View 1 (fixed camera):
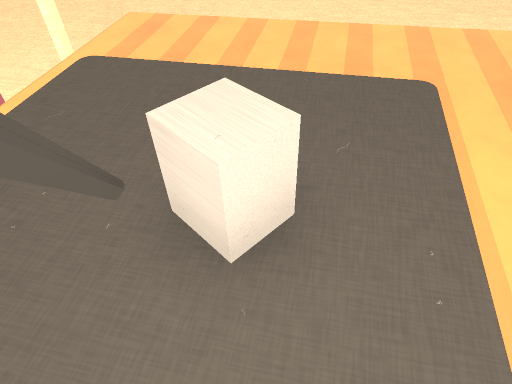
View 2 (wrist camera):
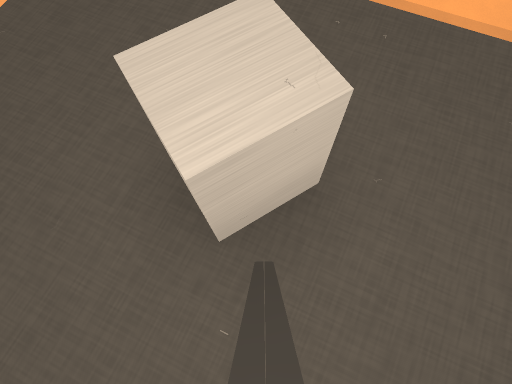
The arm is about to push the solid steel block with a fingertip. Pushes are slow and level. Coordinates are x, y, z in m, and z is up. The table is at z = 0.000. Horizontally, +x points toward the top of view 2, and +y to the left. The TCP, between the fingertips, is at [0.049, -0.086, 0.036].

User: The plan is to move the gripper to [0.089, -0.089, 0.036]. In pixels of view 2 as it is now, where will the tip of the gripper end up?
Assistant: [272, 148]

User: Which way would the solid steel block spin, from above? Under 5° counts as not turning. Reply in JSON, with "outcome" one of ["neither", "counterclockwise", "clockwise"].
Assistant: {"outcome": "counterclockwise"}

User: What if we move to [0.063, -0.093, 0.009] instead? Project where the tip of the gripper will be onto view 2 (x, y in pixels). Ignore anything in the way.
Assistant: [282, 243]

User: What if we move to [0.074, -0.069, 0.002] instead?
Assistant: [224, 222]

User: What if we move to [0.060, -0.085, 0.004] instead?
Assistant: [263, 254]
